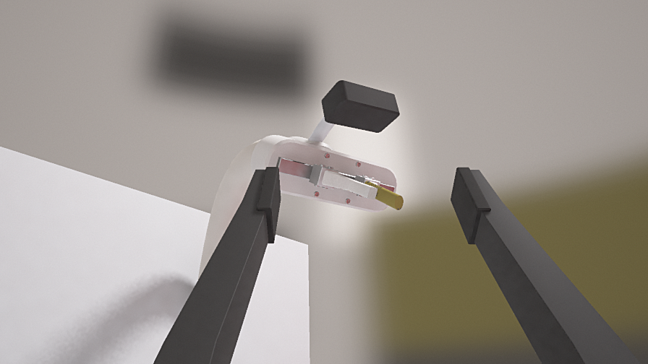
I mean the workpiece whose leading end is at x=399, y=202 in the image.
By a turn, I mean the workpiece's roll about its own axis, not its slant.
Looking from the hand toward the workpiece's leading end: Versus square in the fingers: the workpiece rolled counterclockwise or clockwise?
clockwise
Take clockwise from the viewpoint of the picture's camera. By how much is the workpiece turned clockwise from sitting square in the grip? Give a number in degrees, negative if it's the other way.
-17
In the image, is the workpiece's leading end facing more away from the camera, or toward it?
toward
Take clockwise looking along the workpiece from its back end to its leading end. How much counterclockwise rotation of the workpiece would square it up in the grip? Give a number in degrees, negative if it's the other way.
17
